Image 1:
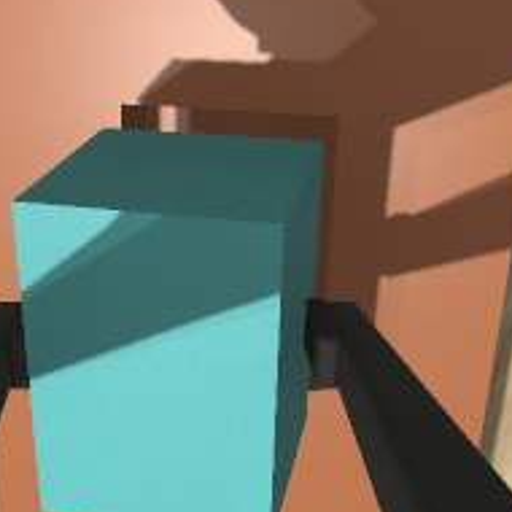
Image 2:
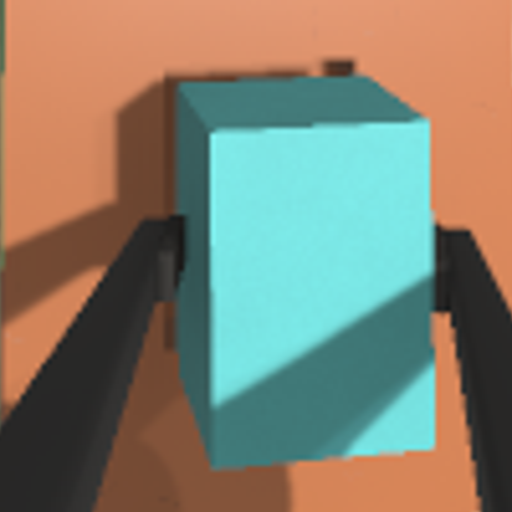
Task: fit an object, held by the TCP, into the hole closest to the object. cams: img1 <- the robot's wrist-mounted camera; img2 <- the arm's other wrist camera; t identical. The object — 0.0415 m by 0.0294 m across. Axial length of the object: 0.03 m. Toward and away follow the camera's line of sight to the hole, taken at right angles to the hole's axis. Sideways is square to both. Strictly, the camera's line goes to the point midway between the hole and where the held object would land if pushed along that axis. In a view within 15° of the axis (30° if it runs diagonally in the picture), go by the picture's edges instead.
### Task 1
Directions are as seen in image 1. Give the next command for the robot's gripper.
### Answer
It's lined up and straight, so slide it straight in.
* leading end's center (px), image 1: (209, 280)
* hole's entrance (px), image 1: (224, 254)
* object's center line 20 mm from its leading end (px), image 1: (171, 345)
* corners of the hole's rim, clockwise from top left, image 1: (120, 104), (339, 116), (319, 391), (130, 368)
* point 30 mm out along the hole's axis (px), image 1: (171, 345)
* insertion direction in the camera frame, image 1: [0.26, -0.45, 0.85]
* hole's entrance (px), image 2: (261, 201)
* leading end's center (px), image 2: (274, 220)
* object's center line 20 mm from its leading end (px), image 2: (305, 264)
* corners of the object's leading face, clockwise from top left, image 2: (176, 83), (366, 74), (370, 355), (177, 371)
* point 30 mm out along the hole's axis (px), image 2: (305, 267)
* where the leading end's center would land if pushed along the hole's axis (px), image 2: (261, 201)
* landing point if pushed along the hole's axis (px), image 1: (224, 254)
